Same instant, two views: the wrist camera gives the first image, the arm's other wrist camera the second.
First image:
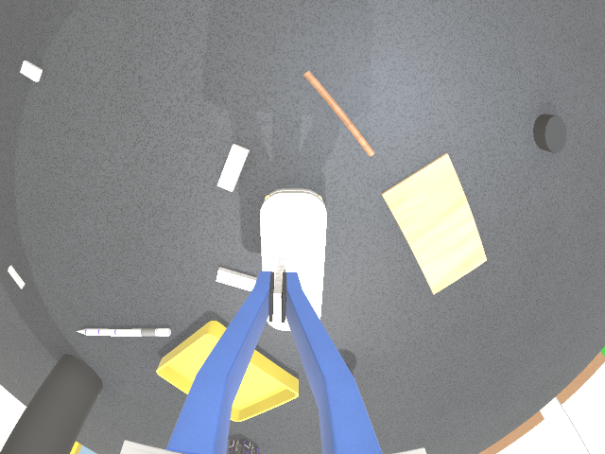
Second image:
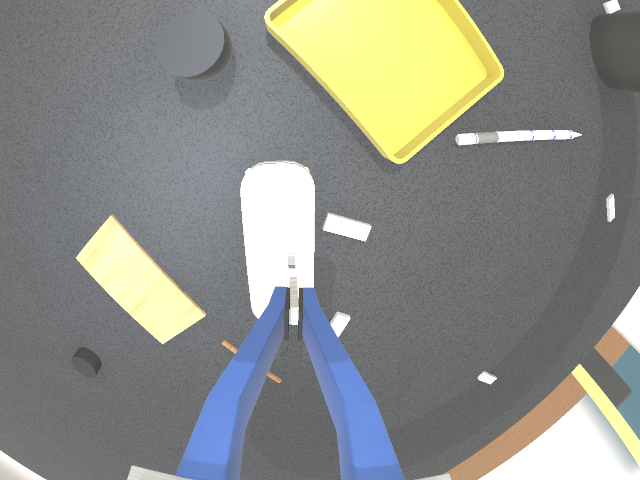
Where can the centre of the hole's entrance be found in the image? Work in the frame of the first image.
[282, 265]
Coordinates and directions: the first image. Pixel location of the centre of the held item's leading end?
[280, 273]
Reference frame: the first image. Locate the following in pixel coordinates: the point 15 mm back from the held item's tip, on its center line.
[278, 286]
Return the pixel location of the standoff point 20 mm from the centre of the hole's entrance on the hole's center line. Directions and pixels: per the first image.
[280, 281]
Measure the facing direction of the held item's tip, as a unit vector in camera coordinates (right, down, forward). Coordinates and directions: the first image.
[0.01, -0.40, 0.92]
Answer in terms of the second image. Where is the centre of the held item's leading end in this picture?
[293, 284]
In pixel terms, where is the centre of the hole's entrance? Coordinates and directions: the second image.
[291, 260]
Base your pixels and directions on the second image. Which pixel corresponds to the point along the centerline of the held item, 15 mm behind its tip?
[293, 299]
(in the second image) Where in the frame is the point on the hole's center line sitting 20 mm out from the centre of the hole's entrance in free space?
[292, 277]
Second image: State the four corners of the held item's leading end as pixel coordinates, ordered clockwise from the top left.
[289, 276], [296, 276], [296, 292], [289, 292]
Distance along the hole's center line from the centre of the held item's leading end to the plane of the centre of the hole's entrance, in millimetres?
19.4 mm
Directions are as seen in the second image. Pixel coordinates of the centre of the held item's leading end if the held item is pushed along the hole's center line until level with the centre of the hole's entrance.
[292, 268]
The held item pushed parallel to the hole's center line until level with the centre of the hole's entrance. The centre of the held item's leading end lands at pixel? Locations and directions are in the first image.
[282, 258]
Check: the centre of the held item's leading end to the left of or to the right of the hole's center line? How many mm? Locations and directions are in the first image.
1.0 mm left
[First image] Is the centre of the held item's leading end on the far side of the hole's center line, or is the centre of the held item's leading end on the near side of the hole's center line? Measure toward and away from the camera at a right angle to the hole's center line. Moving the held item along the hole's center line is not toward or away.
near side
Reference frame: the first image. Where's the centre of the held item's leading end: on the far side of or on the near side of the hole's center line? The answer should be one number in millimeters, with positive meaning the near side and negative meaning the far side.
+5.7
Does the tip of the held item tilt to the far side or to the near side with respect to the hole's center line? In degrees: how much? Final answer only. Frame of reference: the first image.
0 deg
